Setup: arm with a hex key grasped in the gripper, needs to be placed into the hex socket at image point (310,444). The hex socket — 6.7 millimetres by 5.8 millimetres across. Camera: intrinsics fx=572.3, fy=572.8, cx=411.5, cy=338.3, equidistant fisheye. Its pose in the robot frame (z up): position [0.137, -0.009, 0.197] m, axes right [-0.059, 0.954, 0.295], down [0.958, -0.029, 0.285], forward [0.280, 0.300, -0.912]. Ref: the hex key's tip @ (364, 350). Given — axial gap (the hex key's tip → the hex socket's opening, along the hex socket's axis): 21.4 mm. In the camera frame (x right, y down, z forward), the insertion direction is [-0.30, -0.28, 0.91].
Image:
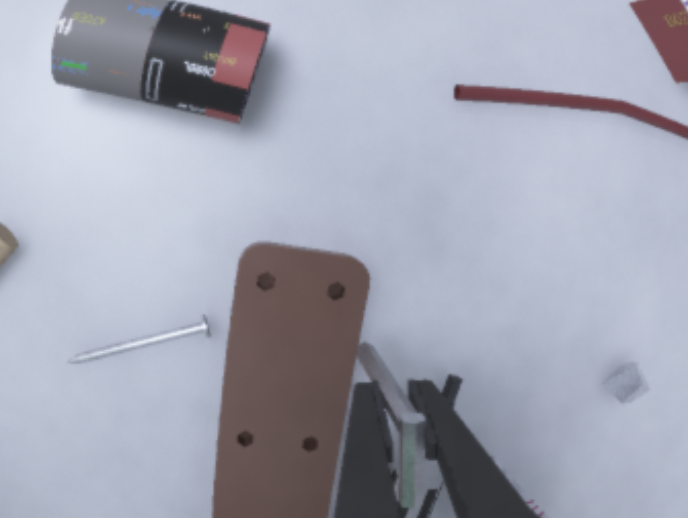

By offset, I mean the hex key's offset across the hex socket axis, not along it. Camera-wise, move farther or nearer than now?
Farther
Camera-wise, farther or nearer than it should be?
Nearer
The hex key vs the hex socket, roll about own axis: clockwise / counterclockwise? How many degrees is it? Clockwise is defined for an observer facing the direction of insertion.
Unclear from this view: somewhere between 6 deg counterclockwise and 40 deg counterclockwise. A closer look or another angle would help.
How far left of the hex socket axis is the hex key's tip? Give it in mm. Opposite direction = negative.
-30.0
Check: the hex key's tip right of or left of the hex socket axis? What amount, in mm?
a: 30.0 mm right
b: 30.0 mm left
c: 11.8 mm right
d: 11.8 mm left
a
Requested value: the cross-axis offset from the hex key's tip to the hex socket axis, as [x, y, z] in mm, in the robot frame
[42.8, -14.5, 0.0]
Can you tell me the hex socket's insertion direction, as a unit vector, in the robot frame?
[0.00, 0.00, -1.00]
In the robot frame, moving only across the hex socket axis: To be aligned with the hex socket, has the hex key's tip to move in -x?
No
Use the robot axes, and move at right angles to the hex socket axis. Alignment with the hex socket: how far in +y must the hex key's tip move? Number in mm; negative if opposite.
-14.5
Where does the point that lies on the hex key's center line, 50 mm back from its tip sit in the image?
(405, 417)
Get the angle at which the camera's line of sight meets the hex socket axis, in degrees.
28 deg
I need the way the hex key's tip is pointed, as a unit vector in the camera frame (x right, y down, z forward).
[-0.27, -0.30, 0.92]
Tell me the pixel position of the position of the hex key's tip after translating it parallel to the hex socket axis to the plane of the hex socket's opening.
(351, 331)
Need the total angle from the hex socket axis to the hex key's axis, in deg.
2 deg
